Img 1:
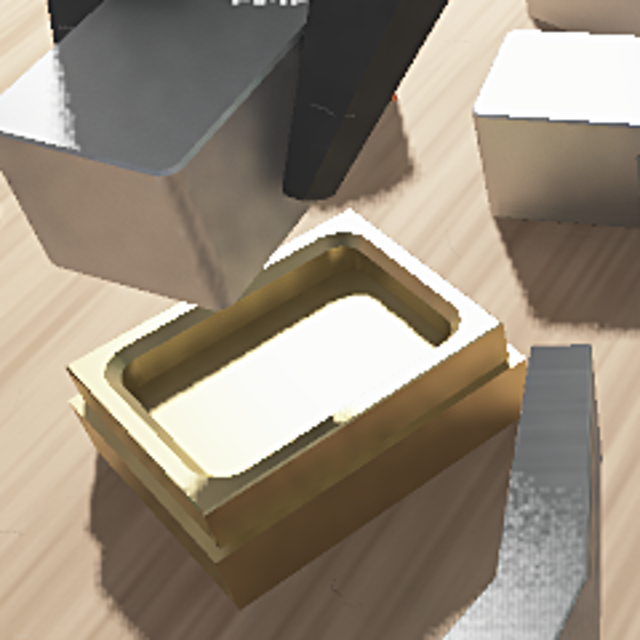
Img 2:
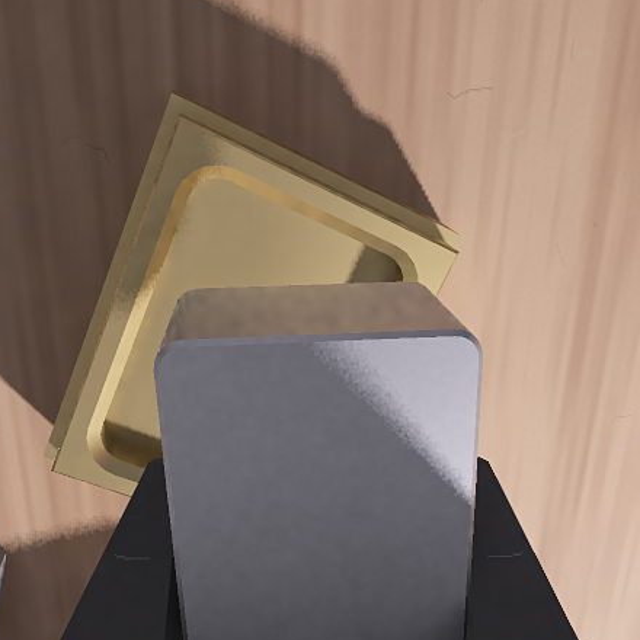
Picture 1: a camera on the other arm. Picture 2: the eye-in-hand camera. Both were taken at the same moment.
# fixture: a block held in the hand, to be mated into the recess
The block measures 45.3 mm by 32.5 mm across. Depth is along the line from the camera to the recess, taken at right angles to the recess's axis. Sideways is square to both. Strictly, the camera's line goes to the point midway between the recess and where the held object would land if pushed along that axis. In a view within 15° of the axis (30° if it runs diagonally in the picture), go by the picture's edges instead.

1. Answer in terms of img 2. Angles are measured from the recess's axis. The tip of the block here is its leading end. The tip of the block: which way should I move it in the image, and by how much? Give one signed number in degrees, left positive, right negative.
3°
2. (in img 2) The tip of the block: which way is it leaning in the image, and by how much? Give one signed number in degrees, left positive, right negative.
-3°
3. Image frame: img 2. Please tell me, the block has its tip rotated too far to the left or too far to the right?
Too far to the right.
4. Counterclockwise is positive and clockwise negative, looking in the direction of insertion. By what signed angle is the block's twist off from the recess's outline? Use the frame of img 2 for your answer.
+26°
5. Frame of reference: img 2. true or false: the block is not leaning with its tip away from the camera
false
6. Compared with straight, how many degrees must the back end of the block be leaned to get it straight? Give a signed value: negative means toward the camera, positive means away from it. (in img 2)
+3°
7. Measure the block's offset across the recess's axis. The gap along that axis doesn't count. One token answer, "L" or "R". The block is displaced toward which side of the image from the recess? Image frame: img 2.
R
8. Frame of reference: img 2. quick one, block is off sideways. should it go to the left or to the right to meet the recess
to the left
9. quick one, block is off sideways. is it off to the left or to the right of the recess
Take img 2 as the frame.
to the right
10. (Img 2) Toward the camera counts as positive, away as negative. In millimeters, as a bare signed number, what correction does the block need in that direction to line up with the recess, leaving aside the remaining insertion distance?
4.6
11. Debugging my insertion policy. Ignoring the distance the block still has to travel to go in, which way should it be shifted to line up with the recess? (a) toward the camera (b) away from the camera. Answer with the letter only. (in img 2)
a
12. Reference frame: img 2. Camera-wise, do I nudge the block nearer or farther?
nearer
